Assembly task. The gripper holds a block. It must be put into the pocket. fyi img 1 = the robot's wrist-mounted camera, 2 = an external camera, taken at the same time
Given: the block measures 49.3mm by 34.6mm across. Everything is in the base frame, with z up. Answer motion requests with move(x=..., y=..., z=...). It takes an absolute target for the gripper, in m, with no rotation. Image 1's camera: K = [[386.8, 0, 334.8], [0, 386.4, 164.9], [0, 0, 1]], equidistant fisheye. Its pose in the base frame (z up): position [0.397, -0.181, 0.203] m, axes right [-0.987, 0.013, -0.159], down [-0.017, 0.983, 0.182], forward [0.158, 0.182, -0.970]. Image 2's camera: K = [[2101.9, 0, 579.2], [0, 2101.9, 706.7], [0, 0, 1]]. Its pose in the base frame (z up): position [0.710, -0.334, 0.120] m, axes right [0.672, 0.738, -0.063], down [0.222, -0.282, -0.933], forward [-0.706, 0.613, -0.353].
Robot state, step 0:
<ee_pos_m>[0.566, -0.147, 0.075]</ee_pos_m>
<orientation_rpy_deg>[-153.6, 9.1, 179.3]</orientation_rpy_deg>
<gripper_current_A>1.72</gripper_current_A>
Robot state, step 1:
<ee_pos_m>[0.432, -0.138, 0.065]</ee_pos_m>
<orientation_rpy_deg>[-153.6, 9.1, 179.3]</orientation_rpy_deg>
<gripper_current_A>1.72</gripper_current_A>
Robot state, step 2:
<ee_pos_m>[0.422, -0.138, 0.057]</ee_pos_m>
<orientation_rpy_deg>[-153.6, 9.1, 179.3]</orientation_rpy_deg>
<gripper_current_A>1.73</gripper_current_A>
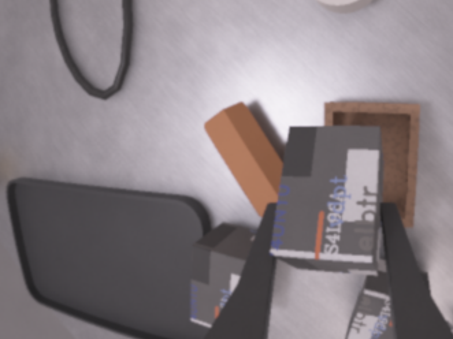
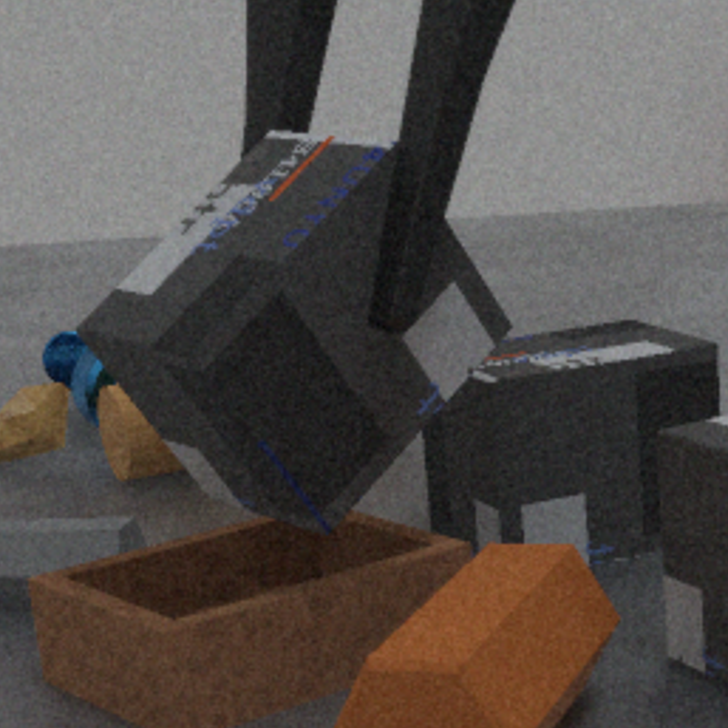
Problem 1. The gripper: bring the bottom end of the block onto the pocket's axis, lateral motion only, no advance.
move(x=0.412, y=-0.157, z=0.057)
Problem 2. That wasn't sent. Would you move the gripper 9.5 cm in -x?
move(x=0.327, y=-0.138, z=0.057)
